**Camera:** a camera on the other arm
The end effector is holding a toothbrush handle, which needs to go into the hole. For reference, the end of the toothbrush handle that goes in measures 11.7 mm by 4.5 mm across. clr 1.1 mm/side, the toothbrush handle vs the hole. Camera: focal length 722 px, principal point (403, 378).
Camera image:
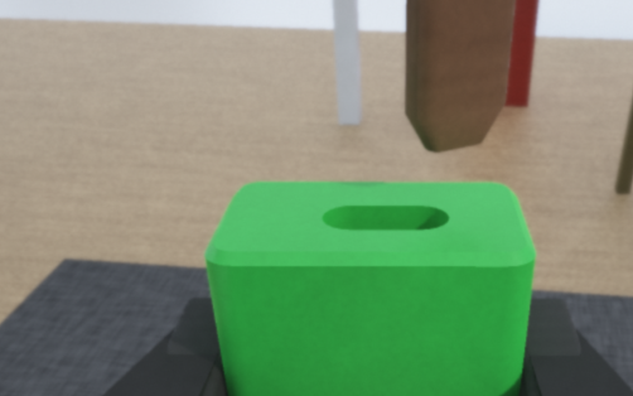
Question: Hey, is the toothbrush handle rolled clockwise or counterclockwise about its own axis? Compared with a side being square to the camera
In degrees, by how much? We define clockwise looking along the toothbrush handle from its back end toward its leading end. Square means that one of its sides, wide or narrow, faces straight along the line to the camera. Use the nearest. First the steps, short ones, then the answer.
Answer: Across its leading end, its midline runs from (426, 149) to (480, 138)
Square to the camera, that would run from (422, 142) to (485, 145)
So it's rolled about 32° counterclockwise
Answer: Counterclockwise, 32 degrees
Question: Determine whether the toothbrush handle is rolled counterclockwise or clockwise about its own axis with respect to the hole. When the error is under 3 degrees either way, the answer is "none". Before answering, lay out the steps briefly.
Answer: Across its leading end, its midline runs from (426, 149) to (480, 138)
Matched to the hole, that would run from (422, 143) to (485, 144)
So it's rolled about 28° counterclockwise
Answer: Counterclockwise
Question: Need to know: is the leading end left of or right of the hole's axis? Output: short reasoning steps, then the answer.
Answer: Leading end at (453, 143), hole at (385, 217)
Gap along the axis ≈ 6.7 mm
Pushed straight in, it lands at (451, 202)
Its miss has a component of 65.3 px right
Scale that way ≈ 8.92 px/mm
Offset = 65.3 / 8.92 = 7.3 mm
Answer: Right
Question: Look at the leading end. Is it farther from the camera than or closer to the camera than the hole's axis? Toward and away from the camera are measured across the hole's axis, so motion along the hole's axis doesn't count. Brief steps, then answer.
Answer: Leading end at (453, 143), hole at (385, 217)
Gap along the axis ≈ 6.7 mm
Pushed straight in, it lands at (451, 202)
Its miss has a component of 15.5 px farther from the camera
Scale that way ≈ 3.47 px/mm
Offset = 15.5 / 3.47 = 4.5 mm
Answer: Farther
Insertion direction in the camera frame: [0.00, 0.82, 0.58]
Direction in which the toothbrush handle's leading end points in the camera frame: [-0.01, 0.77, 0.64]
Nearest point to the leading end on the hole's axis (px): (385, 156)
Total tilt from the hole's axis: 5 degrees
